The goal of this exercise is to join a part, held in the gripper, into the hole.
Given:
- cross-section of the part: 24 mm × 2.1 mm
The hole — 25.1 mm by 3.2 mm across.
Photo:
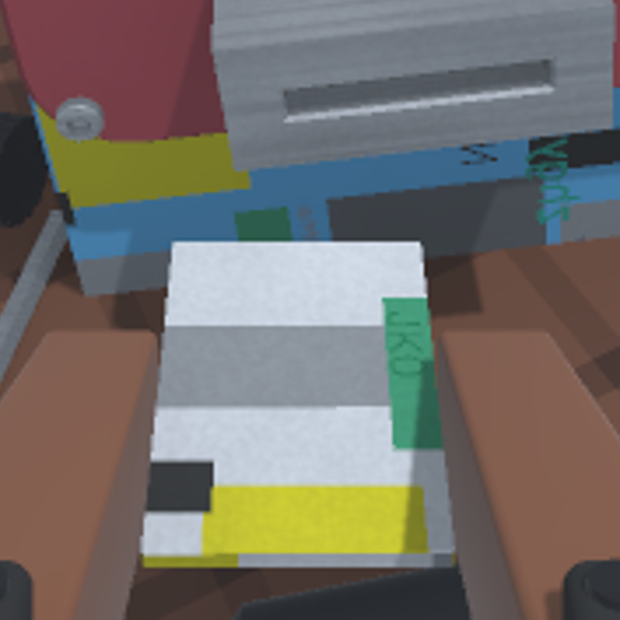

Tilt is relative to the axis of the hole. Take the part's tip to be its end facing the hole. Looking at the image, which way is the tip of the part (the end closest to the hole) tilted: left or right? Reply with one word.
right

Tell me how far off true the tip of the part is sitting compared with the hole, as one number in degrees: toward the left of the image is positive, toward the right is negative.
-2°

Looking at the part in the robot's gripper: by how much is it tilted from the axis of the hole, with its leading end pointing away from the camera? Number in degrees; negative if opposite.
1

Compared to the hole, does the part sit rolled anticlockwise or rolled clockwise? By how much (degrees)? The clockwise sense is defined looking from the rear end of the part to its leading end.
clockwise, 6 deg

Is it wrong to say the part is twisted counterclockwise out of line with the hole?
Yes

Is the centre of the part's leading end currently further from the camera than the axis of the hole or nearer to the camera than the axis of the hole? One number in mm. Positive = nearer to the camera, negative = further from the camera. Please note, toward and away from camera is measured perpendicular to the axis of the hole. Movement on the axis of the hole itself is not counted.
-14.9

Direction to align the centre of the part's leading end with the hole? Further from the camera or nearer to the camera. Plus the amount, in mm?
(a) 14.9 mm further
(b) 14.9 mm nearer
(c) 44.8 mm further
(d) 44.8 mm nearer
b
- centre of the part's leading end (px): (296, 247)
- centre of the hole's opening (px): (418, 91)
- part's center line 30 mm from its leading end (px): (297, 536)
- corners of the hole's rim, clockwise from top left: (283, 93), (550, 62), (551, 88), (287, 119)
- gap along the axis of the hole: 3.7 mm
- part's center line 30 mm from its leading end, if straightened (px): (313, 538)
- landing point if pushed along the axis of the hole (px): (295, 219)
